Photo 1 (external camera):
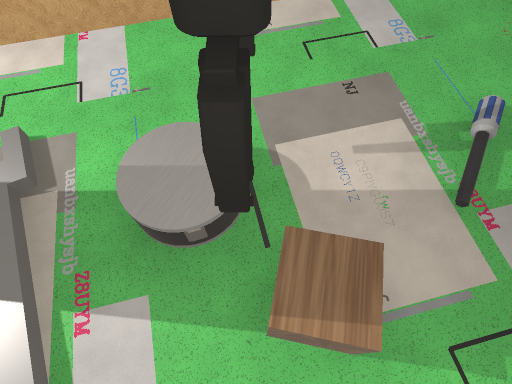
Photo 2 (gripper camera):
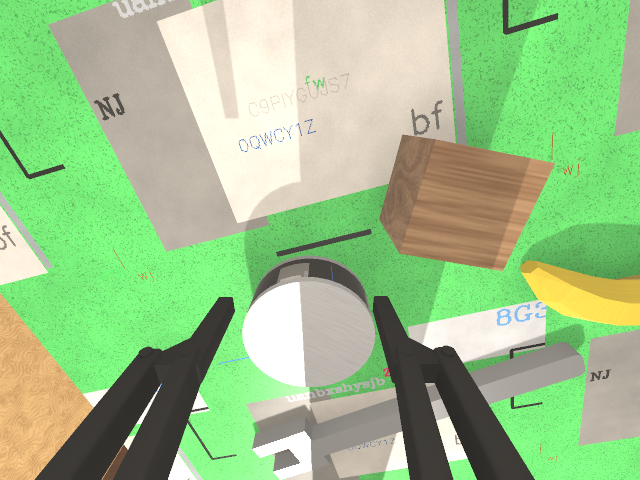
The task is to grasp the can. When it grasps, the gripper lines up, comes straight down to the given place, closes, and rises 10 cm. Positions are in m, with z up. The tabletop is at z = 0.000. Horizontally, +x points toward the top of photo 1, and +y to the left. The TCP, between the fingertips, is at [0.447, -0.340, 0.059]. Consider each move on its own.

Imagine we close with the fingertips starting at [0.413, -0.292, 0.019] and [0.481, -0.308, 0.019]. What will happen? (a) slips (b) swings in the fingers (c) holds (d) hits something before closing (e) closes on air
d

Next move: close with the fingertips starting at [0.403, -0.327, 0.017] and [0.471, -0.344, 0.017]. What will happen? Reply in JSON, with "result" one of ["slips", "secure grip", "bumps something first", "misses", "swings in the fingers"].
{"result": "slips"}

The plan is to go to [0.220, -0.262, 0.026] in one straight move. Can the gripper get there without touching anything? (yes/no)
yes
